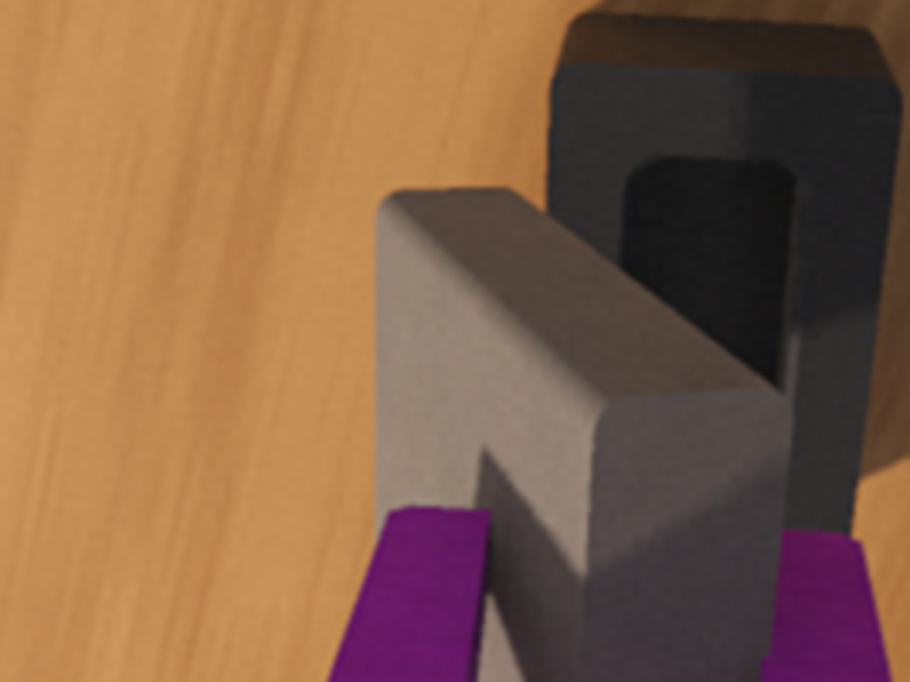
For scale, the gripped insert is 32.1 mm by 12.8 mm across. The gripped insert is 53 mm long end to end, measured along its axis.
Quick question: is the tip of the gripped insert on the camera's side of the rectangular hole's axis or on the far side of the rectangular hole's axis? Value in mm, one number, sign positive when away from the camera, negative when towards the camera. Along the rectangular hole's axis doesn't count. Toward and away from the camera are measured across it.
-0.1
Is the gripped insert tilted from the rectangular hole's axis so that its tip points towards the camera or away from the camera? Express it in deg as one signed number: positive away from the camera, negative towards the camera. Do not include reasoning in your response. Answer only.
3
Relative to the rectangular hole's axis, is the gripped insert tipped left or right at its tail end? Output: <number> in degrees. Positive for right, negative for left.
21
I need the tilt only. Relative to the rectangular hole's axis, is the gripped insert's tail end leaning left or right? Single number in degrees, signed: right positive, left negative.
21
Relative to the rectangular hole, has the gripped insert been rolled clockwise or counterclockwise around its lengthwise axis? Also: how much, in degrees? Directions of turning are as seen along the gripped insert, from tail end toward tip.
0 degrees
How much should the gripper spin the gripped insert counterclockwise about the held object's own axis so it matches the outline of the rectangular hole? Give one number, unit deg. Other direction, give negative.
0
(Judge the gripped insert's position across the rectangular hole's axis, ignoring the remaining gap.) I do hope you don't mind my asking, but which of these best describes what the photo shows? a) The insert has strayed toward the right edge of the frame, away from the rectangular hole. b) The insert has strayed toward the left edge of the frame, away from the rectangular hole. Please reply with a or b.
b
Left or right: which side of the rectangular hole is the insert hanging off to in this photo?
left
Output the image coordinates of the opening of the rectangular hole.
[706, 349]
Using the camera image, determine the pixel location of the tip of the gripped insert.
[448, 379]
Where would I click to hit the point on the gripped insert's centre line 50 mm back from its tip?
[658, 618]
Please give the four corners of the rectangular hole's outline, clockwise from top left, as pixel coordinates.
[634, 155], [807, 165], [772, 528], [613, 518]
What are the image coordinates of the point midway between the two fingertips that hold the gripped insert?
[623, 544]
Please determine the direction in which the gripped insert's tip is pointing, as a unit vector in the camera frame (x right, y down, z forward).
[-0.31, -0.45, 0.84]
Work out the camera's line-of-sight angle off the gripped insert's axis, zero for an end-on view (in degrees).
24 degrees
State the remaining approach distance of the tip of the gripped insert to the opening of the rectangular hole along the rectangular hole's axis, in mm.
18.0 mm
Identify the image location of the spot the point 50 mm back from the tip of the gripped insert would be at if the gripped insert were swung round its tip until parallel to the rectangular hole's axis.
[365, 639]
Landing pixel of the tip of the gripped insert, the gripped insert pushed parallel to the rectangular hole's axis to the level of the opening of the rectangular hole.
[468, 315]
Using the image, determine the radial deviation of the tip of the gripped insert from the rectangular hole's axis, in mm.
22.1 mm
